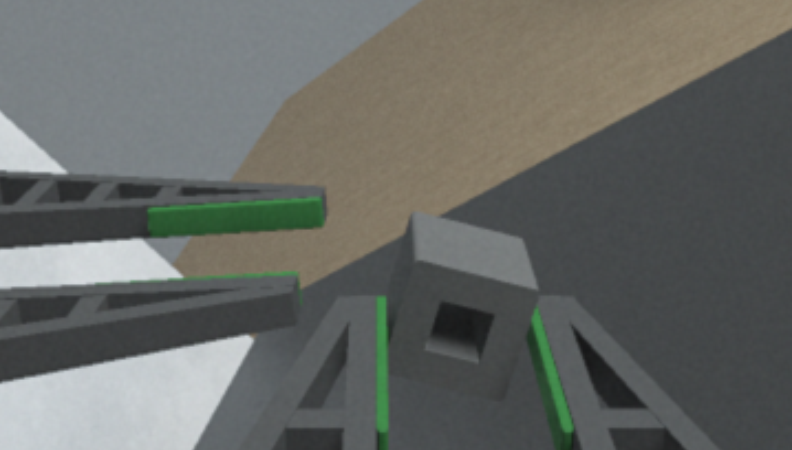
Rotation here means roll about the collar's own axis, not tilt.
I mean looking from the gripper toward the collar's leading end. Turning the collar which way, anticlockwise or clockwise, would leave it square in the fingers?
Anticlockwise
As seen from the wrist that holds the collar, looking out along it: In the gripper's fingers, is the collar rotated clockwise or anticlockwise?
Clockwise
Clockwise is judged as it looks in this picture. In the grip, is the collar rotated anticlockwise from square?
No
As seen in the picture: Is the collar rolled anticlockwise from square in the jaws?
No
